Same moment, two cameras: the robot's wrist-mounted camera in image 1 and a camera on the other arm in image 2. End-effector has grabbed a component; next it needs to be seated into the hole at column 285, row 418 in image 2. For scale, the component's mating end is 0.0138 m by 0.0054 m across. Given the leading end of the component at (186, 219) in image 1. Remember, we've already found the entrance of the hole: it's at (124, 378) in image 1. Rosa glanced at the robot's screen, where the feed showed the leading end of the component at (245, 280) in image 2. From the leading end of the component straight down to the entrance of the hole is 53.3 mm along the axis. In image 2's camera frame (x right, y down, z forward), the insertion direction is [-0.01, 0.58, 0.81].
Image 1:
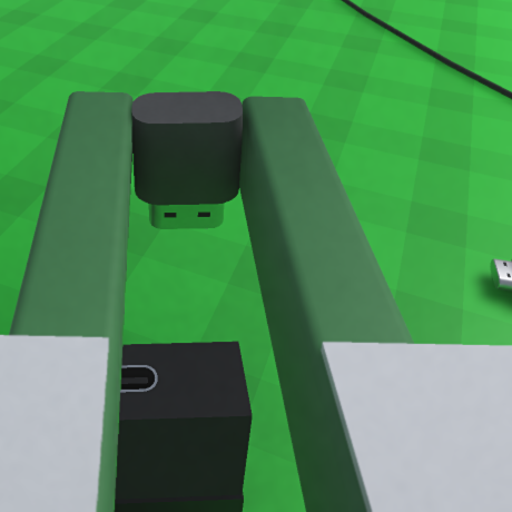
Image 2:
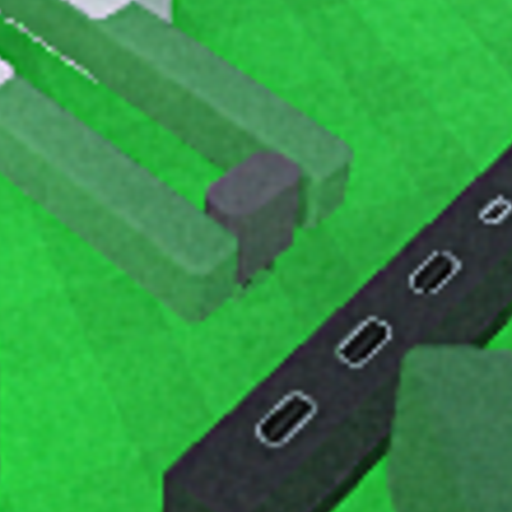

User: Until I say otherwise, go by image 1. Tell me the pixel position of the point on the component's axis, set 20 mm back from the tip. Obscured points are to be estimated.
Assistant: (186, 131)
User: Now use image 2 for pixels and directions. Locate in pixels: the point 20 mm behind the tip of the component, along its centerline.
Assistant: (252, 202)
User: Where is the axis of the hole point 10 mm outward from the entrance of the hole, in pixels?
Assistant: (290, 393)
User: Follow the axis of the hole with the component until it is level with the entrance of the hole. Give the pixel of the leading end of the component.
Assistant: (227, 437)
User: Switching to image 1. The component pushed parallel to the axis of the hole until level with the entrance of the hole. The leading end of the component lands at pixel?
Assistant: (179, 401)
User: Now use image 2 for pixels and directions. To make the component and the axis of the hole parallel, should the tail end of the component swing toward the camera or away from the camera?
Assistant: toward
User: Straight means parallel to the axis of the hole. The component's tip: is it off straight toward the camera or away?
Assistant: Toward, by 3°.
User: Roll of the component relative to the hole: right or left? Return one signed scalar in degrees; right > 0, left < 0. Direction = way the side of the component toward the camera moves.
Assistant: -2
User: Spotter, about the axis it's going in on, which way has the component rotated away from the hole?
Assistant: Clockwise
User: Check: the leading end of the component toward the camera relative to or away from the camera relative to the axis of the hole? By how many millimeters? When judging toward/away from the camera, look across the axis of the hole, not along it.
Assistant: toward, 7.0 mm
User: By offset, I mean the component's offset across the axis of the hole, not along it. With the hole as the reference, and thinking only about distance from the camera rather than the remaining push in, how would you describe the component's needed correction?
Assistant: Further from the camera
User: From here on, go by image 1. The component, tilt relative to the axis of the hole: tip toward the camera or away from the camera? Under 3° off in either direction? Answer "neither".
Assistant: neither
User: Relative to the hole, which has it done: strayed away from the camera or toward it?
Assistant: toward
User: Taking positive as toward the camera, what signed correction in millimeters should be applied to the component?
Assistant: -6.0 mm
